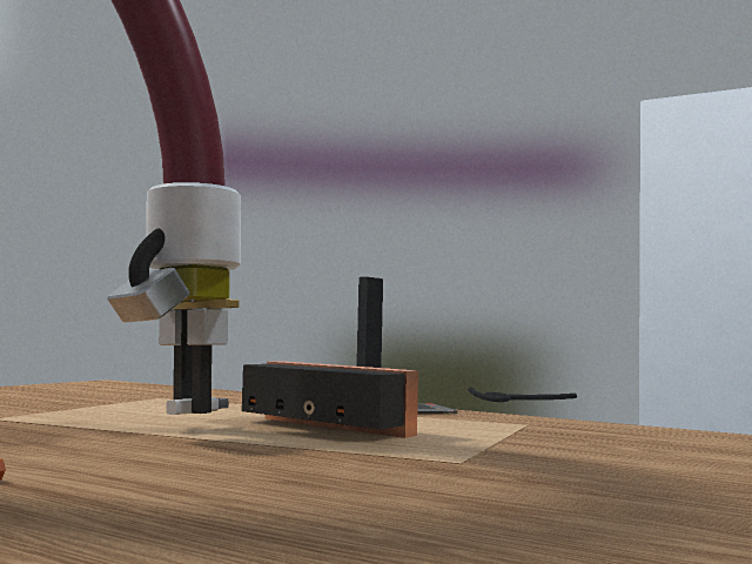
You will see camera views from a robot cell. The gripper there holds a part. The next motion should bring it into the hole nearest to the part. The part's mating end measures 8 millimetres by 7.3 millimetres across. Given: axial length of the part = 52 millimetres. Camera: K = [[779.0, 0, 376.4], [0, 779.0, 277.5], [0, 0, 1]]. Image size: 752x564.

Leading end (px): (225, 402)
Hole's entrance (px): (252, 400)
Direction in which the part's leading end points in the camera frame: [0.61, 0.06, 0.79]
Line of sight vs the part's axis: 49 degrees
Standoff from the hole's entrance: 27 mm
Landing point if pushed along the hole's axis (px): (251, 400)
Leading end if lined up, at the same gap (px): (226, 403)

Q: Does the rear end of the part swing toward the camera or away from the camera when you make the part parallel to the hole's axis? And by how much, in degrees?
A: 0 degrees

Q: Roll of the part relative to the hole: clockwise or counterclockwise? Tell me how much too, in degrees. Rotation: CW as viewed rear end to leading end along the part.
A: Hard to tell from this view: probably between 9 degrees clockwise and 32 degrees counterclockwise. A closer look or another angle would help.

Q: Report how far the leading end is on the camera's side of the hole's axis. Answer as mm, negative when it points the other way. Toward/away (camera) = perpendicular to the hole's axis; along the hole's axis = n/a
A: -1

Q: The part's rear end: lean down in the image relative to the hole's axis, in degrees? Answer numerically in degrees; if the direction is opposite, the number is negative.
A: 0
